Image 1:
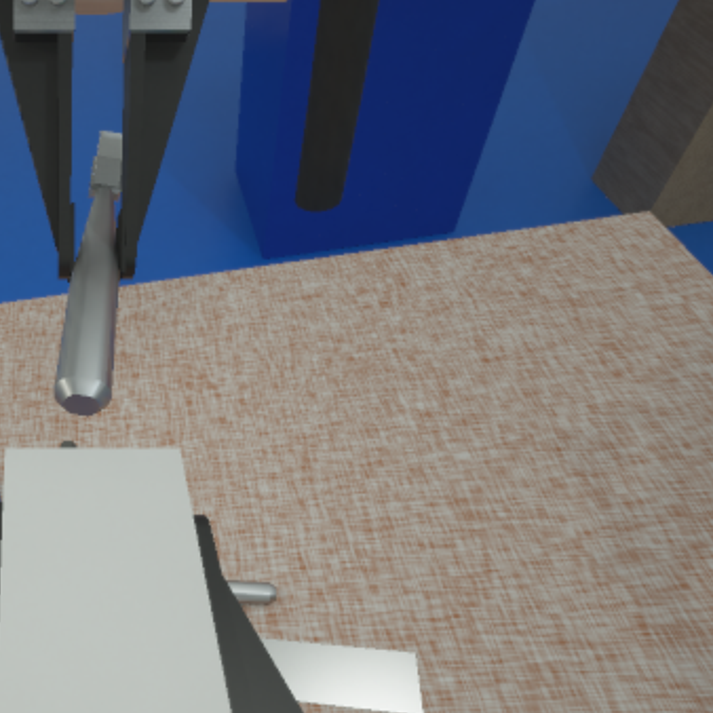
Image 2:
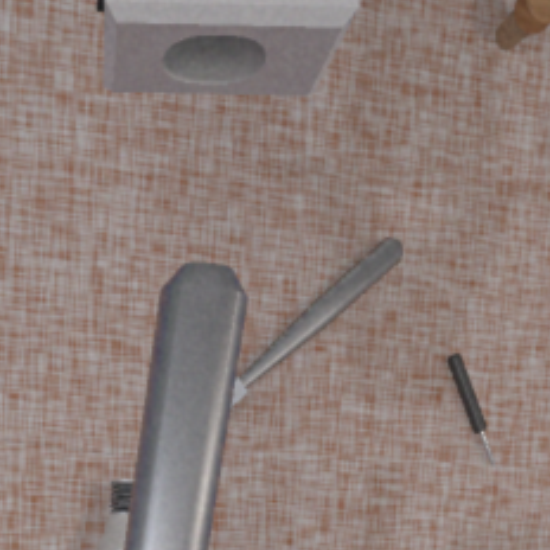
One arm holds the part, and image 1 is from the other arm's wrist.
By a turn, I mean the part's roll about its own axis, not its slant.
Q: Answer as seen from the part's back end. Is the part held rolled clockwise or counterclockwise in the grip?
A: counterclockwise
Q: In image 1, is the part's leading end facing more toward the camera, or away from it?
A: toward
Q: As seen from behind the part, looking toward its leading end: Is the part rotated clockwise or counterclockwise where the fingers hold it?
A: counterclockwise
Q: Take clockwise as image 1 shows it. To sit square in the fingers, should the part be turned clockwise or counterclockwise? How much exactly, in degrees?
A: counterclockwise, 6 degrees
